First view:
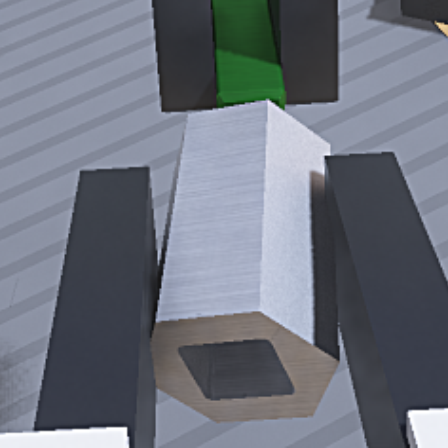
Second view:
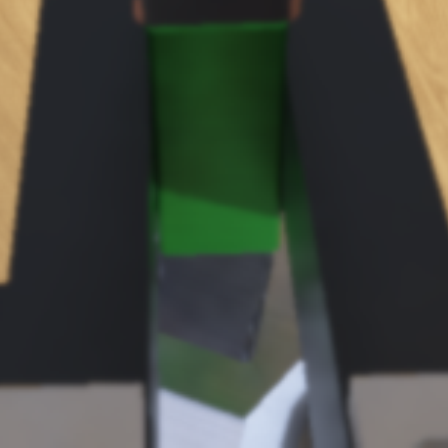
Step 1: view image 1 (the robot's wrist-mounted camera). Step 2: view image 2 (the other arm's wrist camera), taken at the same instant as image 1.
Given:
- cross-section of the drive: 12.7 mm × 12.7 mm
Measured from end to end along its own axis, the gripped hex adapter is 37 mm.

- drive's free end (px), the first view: (252, 119)
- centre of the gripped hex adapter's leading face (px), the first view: (250, 155)
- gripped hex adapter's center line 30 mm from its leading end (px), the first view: (239, 322)
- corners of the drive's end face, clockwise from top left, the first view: (222, 101), (280, 98), (280, 137), (224, 140)
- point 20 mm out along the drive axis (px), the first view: (263, 214)
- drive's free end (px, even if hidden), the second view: (216, 201)
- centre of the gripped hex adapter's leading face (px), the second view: (206, 286)
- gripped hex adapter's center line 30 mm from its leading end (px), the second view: (175, 432)
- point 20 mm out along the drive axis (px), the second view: (217, 301)
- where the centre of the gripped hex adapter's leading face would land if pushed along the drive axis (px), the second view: (205, 231)
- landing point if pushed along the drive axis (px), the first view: (244, 108)
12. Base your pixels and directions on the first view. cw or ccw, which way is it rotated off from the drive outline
ccw
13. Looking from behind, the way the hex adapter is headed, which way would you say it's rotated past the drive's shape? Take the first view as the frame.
Counterclockwise.
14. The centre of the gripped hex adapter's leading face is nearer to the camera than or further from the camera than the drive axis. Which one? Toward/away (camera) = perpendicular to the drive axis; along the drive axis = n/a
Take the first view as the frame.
nearer
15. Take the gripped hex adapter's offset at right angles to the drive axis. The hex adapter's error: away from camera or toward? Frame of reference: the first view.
Toward the camera.
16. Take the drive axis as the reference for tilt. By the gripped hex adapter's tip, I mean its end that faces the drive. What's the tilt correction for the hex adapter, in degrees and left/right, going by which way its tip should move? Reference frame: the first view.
8° left
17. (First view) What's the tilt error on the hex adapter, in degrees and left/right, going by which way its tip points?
8° right
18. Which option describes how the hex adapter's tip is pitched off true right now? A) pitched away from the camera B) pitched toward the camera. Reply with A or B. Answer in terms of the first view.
A
